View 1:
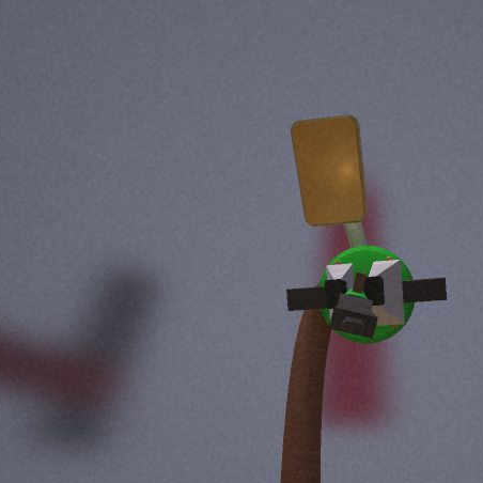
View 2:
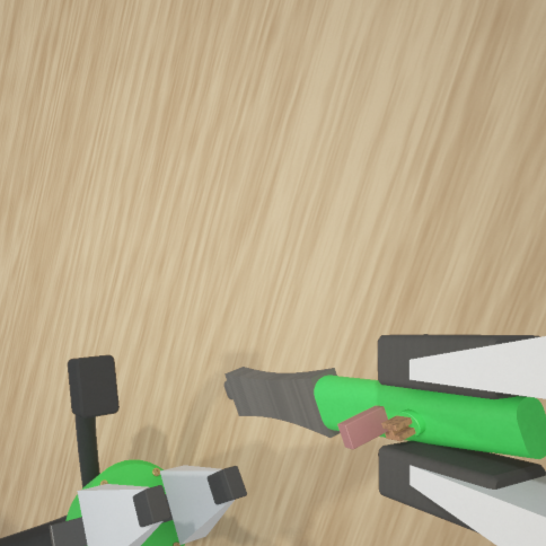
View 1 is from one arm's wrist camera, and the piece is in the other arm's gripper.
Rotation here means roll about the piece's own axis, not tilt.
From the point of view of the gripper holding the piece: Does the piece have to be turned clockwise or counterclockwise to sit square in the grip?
clockwise
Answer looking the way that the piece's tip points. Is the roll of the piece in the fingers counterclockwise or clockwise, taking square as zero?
counterclockwise
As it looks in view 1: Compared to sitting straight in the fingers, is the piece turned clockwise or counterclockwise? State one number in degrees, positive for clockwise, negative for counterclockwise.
18
